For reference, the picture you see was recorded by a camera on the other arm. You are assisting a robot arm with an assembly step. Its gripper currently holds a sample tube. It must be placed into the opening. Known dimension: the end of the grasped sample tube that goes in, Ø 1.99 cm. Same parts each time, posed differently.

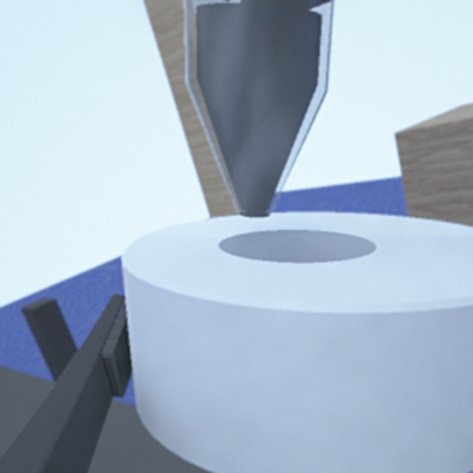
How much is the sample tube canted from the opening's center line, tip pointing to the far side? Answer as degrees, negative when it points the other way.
+3
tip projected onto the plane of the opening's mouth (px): [254, 238]

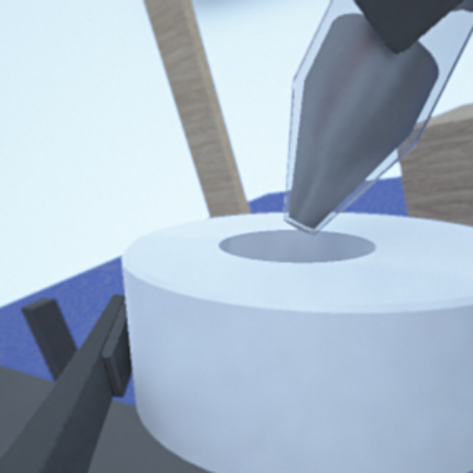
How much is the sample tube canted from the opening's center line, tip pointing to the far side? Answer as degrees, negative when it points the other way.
-17
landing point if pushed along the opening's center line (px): [298, 247]

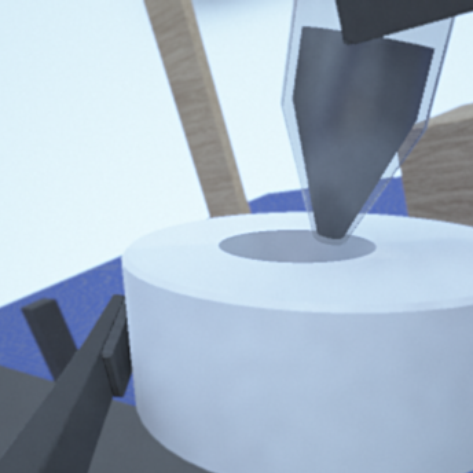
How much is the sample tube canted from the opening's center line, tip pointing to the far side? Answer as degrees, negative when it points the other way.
+10
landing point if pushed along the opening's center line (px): [329, 243]

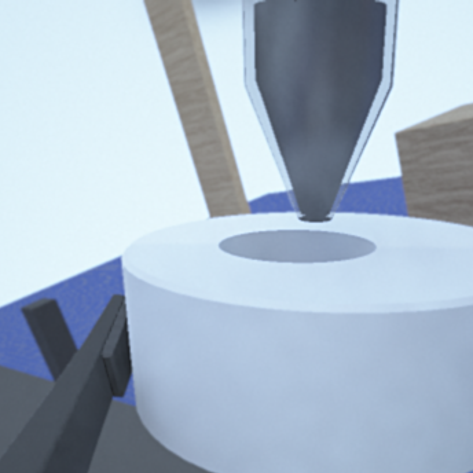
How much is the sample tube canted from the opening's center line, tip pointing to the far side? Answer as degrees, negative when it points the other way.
+3
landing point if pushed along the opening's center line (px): [314, 244]

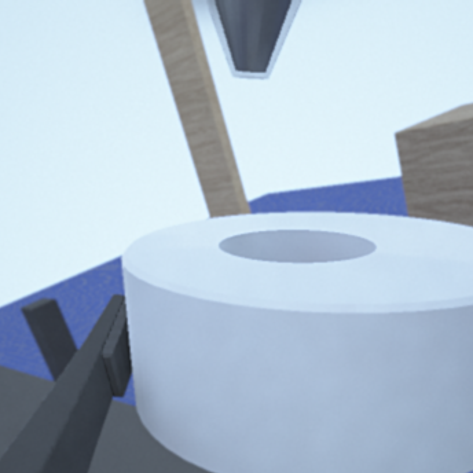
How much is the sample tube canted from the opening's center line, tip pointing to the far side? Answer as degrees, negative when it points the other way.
0
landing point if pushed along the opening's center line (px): [252, 242]

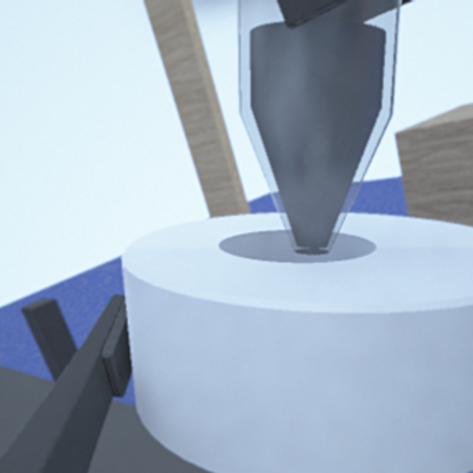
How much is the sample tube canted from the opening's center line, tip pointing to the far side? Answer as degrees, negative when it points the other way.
-2
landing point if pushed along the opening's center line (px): [311, 253]

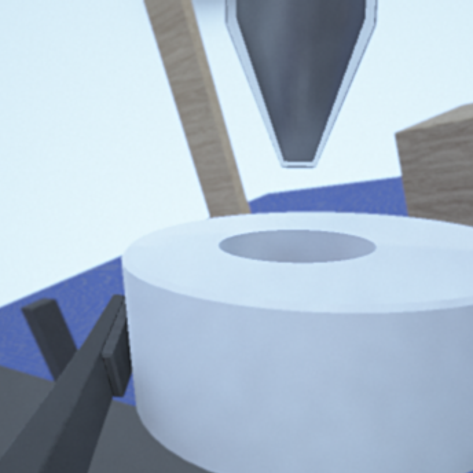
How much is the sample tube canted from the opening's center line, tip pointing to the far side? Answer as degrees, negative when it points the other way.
0
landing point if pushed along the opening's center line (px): [297, 244]

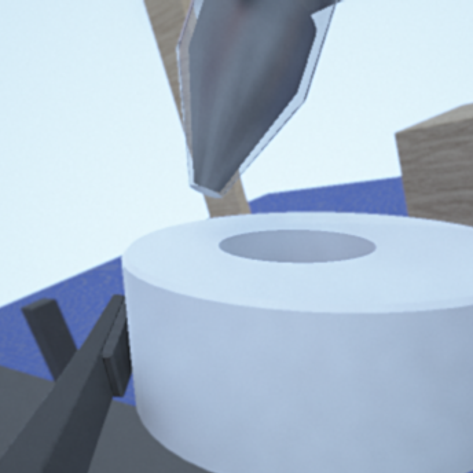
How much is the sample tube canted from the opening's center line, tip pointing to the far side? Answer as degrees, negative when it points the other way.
-20
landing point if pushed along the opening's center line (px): [207, 242]
